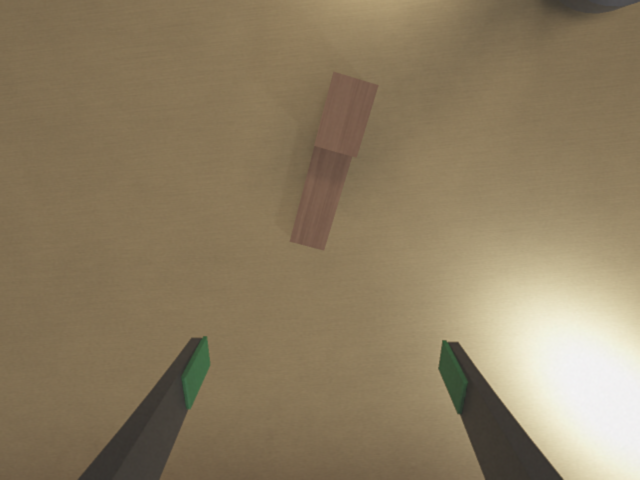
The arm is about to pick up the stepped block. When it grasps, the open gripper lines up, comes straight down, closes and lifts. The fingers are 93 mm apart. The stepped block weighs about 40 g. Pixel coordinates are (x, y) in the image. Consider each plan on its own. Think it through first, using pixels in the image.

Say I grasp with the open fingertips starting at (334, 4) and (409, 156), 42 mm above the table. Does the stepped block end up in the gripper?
Way in: clear.
Between the pads: nothing. They close 4 mm short of it.
Answer: No.

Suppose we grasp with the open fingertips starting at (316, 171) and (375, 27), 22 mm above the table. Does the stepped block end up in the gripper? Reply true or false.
Way in: clear.
The fingers overlap it by 17 mm from their tips.
Width at the pads: 44 mm
Once gripped, the pads press on it about 5° from head-on.
Weight: about 40 g
Center of mass: (335, 144), 20 mm horizontally from the middle of where it's gripped
The pads can hold that.
Answer: true
